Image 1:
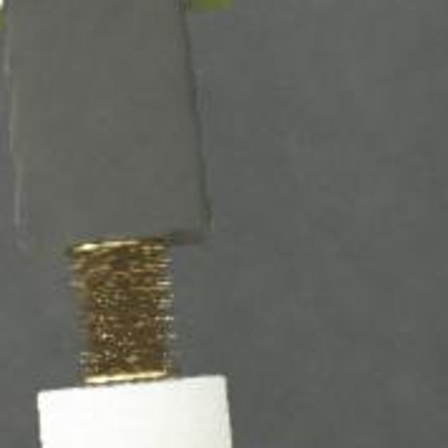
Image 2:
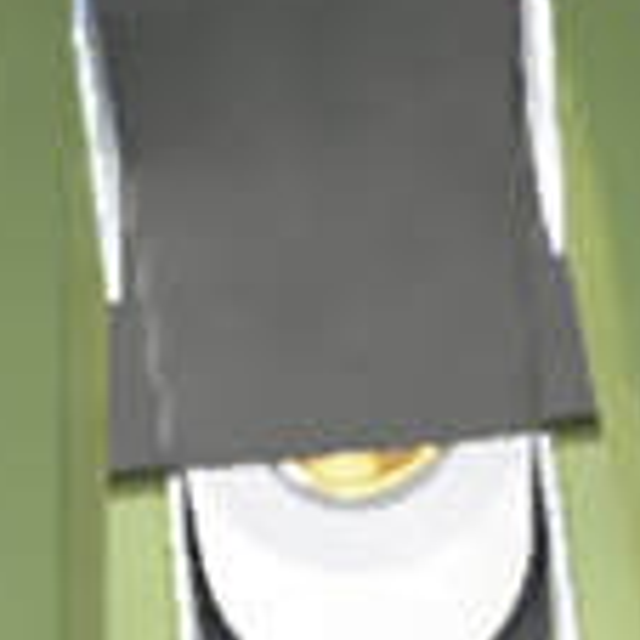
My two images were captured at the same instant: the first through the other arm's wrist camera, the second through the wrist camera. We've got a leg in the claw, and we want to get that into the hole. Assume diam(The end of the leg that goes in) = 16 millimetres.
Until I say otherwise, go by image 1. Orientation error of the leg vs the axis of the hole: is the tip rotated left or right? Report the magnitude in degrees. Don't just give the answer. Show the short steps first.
Tip at (129, 380)
50 mm back along its center line: (98, 48)
If it were straight, that would be at (100, 48)
The difference has a component of 1.2 px left
At about 6.61 px/mm, that's 1.2 / 6.61 = 0.2 mm
Its back end leans asin(0.2 / 50) = 0° that way
Answer: 0 deg
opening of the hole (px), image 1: (131, 383)
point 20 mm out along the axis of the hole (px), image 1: (119, 248)
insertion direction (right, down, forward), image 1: [0.09, 0.99, -0.13]
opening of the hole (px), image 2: (354, 403)
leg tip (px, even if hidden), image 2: (352, 400)
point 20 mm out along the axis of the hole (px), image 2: (342, 277)
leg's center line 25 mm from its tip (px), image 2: (335, 240)
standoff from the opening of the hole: 0.5 mm
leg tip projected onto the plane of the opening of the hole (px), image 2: (352, 402)
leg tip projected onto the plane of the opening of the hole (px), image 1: (130, 384)
